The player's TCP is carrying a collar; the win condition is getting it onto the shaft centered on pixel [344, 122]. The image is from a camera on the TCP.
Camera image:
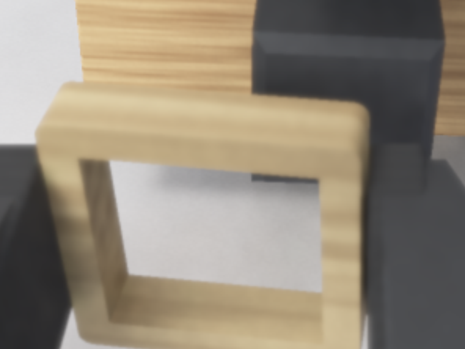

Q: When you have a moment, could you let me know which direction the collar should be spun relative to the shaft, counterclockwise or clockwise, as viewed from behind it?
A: Clockwise

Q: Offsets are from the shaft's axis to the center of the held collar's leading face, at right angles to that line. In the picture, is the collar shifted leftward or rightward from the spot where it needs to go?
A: It's shifted leftward.

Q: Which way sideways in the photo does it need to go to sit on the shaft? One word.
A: right

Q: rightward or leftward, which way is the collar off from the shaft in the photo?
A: leftward

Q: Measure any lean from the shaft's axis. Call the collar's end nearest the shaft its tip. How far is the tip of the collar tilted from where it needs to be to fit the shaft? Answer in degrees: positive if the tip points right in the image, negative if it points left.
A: +7°

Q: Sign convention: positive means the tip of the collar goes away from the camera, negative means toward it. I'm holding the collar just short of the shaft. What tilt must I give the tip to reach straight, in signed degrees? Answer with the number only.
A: 2

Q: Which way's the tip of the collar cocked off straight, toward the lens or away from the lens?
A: Toward

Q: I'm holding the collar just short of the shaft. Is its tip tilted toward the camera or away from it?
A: Toward the camera.

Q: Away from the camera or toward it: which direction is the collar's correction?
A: Toward the camera.

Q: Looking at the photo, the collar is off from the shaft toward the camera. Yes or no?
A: No
